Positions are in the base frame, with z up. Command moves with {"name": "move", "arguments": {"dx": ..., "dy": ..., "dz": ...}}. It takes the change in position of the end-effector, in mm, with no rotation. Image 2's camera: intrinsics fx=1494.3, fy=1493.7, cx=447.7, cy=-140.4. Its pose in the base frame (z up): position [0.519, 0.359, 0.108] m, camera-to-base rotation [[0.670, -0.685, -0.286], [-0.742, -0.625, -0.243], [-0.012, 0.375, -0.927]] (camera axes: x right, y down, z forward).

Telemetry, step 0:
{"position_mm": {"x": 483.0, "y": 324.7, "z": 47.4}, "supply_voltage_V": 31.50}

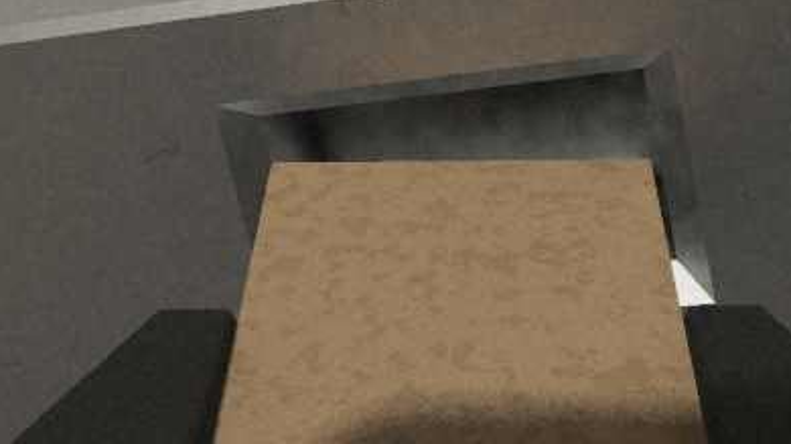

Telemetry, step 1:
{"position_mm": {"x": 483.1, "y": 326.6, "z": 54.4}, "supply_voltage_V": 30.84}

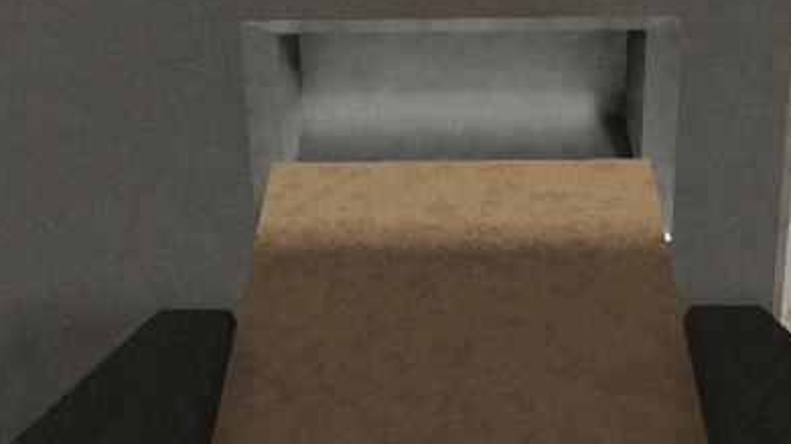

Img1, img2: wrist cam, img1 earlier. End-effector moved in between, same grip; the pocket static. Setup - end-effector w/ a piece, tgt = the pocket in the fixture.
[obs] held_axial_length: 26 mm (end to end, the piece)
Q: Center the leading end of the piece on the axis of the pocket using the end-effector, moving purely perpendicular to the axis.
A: {"name": "move", "arguments": {"dx": 0.6, "dy": 0.6, "dz": 0.0}}
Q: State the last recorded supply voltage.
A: 30.84 V
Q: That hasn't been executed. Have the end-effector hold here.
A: {"name": "move", "arguments": {"dx": 0.0, "dy": 0.0, "dz": 0.0}}
